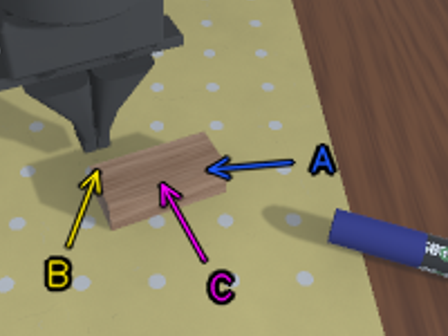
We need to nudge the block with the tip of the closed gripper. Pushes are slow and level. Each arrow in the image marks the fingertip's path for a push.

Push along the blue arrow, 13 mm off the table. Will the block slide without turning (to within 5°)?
Yes
